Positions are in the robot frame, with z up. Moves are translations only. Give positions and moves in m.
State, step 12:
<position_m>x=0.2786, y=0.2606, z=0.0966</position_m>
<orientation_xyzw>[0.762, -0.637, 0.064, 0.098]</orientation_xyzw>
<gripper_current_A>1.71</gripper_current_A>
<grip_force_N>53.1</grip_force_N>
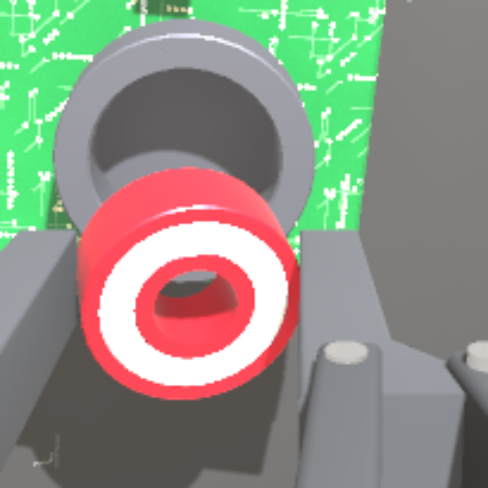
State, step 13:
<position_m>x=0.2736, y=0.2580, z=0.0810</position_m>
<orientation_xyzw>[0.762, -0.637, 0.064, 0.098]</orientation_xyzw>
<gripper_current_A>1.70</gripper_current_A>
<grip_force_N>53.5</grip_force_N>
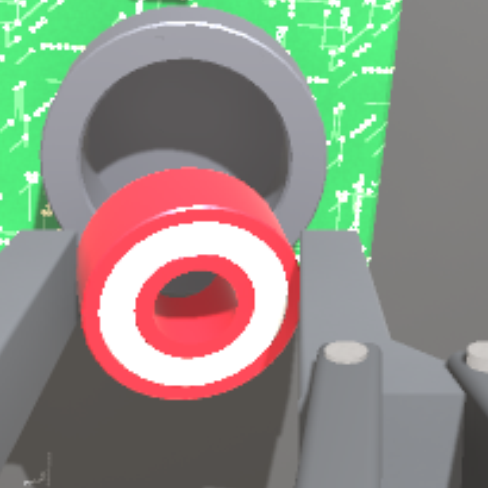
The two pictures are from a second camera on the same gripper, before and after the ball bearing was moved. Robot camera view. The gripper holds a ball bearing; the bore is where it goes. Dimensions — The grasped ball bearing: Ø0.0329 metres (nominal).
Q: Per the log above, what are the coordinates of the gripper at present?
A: x=0.2736, y=0.2580, z=0.0810
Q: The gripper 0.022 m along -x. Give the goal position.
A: x=0.2516, y=0.2580, z=0.0810
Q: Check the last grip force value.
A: 53.5 N
